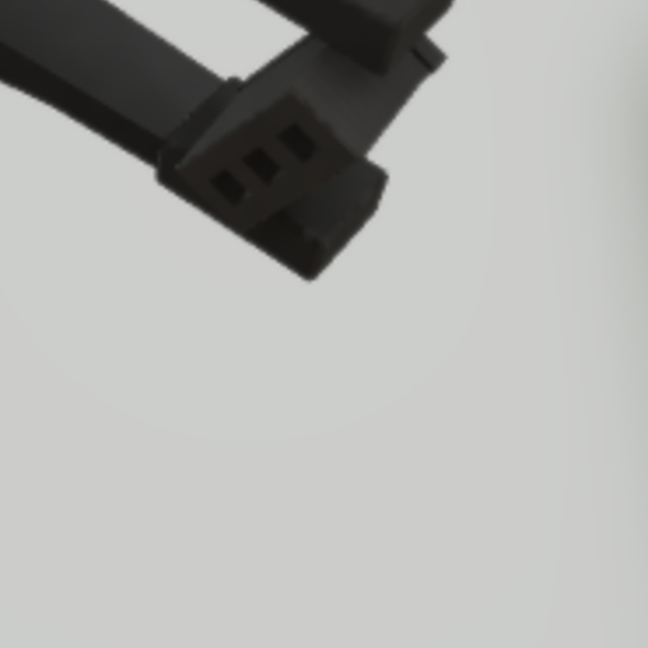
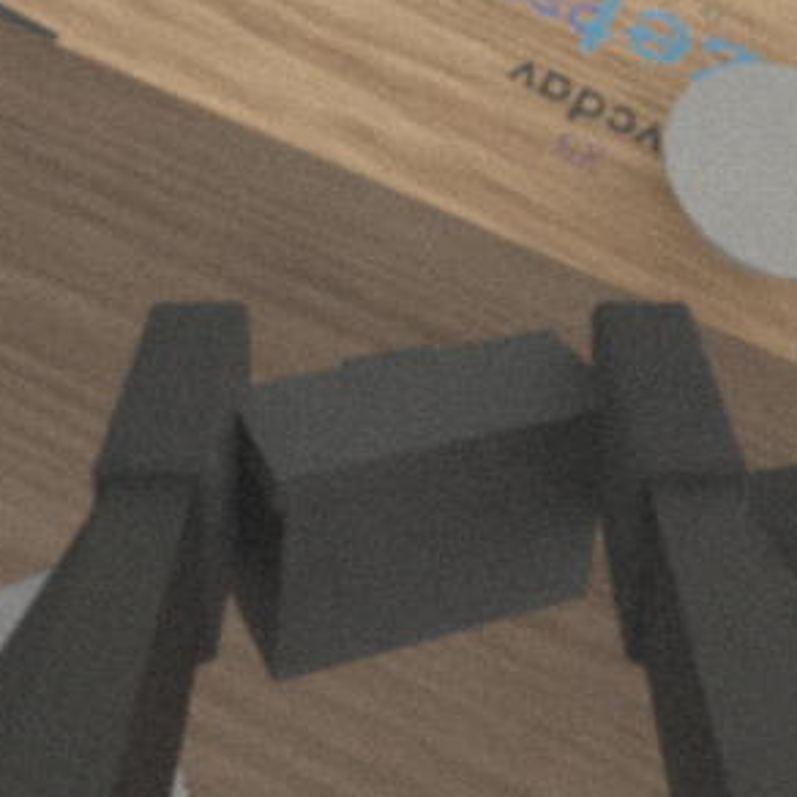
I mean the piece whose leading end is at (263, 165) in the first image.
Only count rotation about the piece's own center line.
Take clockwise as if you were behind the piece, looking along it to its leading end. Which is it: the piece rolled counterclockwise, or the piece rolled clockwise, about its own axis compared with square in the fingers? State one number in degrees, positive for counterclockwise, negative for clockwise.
25
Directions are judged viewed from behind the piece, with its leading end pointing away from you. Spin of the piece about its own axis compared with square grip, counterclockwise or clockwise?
Counterclockwise
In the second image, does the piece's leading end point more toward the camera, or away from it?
Away
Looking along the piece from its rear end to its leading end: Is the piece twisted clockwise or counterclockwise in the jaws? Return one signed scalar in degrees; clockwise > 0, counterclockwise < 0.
-25
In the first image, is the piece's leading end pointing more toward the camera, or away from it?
Toward
